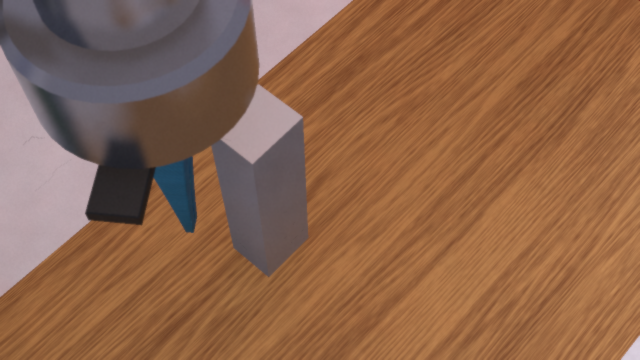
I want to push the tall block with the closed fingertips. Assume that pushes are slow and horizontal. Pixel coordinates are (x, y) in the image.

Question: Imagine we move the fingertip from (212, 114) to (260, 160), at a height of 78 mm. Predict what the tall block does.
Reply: It starts to tip over.
